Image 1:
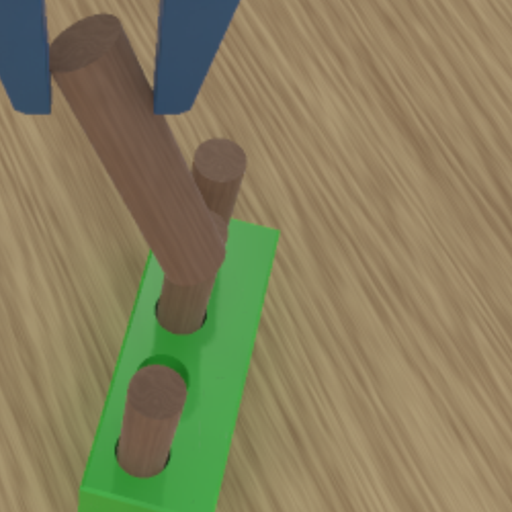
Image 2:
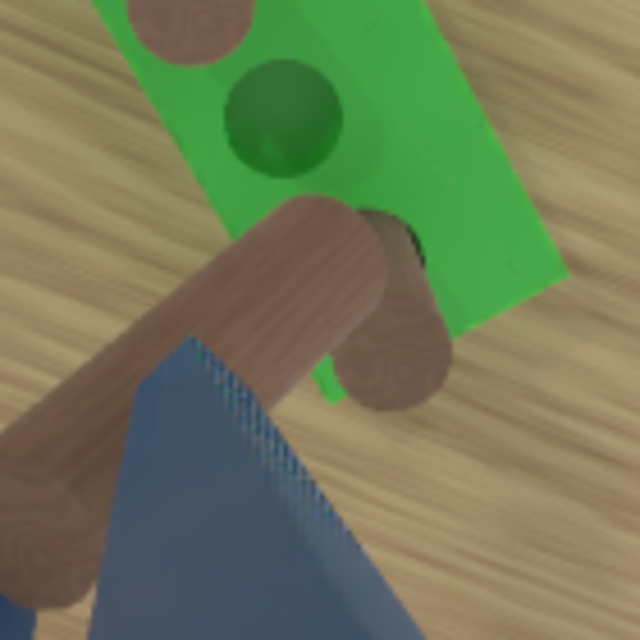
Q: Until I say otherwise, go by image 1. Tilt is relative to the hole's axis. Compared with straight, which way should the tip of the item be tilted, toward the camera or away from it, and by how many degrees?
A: Away from the camera, 6°
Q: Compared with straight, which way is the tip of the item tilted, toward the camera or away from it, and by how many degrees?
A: Toward the camera, 6°
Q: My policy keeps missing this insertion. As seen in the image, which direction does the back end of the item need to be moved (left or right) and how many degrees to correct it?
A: Right, 29 degrees
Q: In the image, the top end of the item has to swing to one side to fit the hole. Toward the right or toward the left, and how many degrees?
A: Toward the right, 29°
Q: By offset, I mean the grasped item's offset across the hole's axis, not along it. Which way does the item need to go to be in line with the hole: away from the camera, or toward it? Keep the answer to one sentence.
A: It needs to go away from the camera.
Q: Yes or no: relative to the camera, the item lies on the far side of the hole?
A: No
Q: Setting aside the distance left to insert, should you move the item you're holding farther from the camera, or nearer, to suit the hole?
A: Farther
